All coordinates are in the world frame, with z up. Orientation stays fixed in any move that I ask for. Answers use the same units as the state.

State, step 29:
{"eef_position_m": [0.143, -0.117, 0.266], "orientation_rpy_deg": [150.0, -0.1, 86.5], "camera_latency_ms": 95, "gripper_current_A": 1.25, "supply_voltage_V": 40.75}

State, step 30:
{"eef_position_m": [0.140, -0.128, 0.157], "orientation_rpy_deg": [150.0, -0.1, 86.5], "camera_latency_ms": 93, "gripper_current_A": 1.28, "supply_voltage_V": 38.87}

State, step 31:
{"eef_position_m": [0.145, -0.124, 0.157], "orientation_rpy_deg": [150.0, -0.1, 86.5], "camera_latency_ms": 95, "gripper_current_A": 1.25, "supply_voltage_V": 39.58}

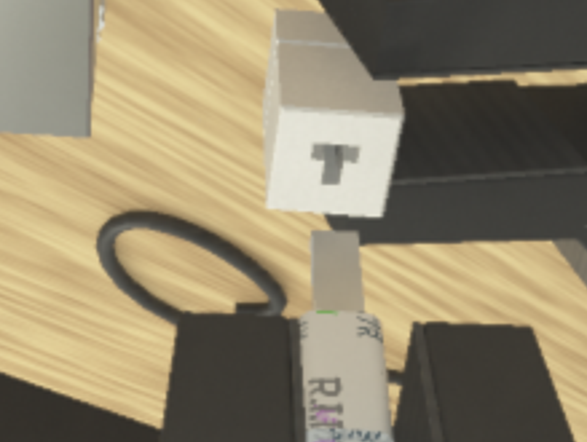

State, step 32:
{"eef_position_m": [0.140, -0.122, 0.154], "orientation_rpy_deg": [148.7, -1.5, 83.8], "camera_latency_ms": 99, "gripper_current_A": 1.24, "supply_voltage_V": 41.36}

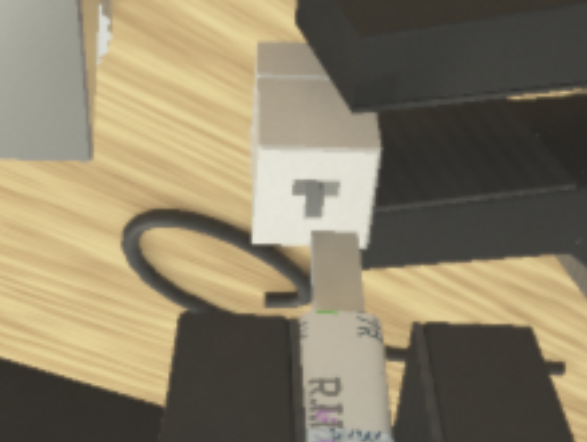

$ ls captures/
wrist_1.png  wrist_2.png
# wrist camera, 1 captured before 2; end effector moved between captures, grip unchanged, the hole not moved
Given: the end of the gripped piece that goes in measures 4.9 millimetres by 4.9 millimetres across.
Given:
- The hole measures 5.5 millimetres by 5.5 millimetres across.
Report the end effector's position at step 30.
[0.140, -0.128, 0.157]
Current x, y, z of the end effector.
[0.140, -0.122, 0.154]
